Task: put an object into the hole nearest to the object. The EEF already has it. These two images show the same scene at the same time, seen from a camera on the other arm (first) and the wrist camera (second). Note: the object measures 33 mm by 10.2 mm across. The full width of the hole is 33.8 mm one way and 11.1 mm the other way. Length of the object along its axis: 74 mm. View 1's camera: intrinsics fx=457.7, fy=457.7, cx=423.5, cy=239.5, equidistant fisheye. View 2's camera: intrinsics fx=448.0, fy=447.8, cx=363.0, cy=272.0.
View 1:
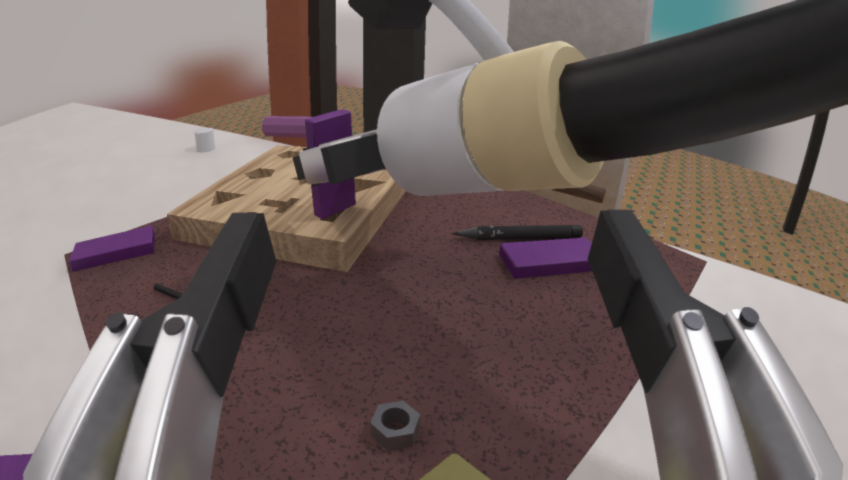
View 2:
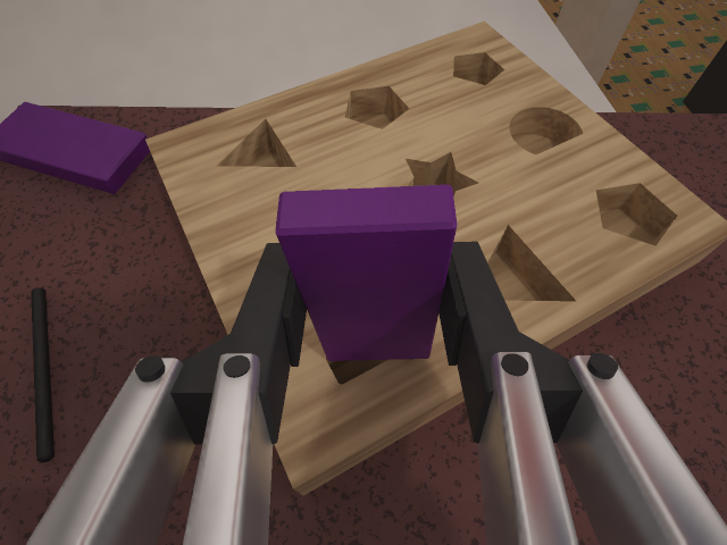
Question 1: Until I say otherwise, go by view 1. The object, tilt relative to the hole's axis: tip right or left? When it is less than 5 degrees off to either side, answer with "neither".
neither
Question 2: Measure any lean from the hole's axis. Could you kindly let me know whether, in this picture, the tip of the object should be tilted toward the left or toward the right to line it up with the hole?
The tip should be tilted toward the left.
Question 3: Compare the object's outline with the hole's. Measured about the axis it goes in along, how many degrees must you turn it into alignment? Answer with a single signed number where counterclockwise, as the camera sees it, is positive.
+29 degrees
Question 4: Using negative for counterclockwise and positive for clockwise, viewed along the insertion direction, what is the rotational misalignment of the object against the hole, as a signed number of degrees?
+29°
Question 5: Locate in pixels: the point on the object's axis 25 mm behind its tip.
(332, 179)
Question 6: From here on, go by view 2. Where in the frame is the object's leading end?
(378, 345)
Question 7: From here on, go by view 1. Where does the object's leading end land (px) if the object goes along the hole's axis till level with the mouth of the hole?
(335, 211)
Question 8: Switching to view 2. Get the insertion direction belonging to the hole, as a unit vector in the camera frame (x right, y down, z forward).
[0.01, 0.51, 0.86]
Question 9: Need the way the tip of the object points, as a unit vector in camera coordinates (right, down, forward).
[0.06, 0.49, 0.87]
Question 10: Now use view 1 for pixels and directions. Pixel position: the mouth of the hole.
(335, 211)
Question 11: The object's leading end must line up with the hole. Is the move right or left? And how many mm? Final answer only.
0 mm
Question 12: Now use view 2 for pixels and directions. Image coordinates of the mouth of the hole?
(377, 346)
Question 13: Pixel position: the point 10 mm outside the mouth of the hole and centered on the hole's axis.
(378, 334)
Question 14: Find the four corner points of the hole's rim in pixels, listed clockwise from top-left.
(324, 356), (412, 310), (430, 337), (339, 385)
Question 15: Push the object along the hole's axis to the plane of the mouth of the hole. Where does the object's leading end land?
(377, 346)
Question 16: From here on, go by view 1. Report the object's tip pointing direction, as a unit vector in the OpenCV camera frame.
[-0.02, 0.85, 0.53]
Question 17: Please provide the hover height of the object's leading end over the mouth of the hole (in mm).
1
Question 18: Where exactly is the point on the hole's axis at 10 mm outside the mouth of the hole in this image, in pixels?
(334, 199)
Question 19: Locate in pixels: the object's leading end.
(335, 210)
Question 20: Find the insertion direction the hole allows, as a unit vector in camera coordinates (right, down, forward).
[-0.03, 0.88, 0.48]
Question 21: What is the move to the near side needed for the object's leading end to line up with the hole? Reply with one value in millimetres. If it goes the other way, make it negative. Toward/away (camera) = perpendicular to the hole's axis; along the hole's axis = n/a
0
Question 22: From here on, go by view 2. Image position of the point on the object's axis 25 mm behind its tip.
(375, 314)
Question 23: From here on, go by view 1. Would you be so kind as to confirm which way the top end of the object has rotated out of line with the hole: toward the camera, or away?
Toward
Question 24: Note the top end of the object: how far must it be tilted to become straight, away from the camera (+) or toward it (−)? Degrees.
3°
